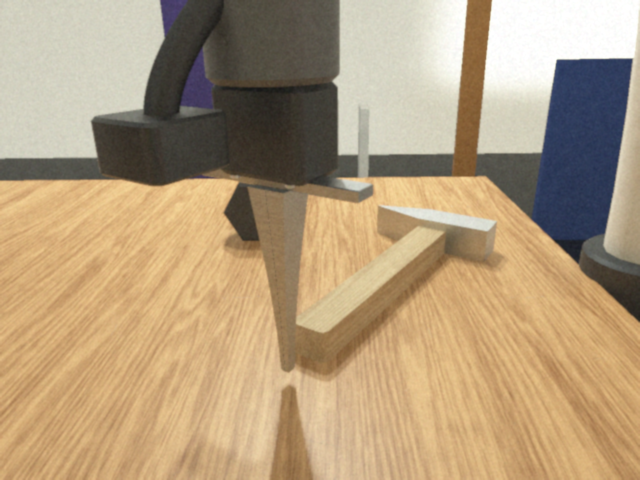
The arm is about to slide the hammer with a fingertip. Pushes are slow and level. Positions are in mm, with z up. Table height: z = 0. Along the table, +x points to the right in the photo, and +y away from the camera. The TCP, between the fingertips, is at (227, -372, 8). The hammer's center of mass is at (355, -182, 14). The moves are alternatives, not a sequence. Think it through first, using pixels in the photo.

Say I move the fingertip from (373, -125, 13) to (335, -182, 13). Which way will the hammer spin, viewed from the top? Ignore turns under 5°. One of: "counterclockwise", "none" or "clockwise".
Center of mass: (436, 235)
Path: (442, 216) to (415, 237)
Looking along the push, its line passes 16 mm right of the center of mass.
Pushing on the right turns it counterclockwise.
Answer: counterclockwise

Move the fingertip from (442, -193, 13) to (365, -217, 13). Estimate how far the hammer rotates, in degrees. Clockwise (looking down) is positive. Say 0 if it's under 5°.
Center of mass: (436, 235)
Path: (534, 241) to (456, 252)
Looking along the push, its line passes 37 mm left of the center of mass.
Pushing on the left turns it clockwise.
Answer: 23

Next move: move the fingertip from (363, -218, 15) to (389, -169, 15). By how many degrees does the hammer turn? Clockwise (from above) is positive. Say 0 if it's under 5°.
Center of mass: (436, 235)
Path: (454, 251) to (470, 230)
Looking along the push, its line passes 25 mm right of the center of mass.
Pushing on the right turns it counterclockwise.
Answer: -32

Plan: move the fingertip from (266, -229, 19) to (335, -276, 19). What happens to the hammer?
Center of mass: (436, 235)
Path: (344, 254) to (438, 277)
Looking along the push, its line passes 89 mm right of the center of mass.
Pushing on the right turns it counterclockwise.
Answer: It slides, and turns counterclockwise by about 30° (seen from above).

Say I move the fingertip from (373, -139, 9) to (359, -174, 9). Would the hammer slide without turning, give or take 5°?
Center of mass: (436, 235)
Path: (444, 224) to (438, 238)
Looking along the push, its line passes 1 mm left of the center of mass.
That leaves almost no lever to turn it.
Answer: Yes.

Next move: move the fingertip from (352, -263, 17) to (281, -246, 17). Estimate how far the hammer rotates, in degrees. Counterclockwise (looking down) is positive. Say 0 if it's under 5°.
Center of mass: (436, 235)
Path: (455, 271) to (363, 263)
Looking along the push, its line passes 80 mm left of the center of mass.
Pushing on the left turns it clockwise.
Answer: -20
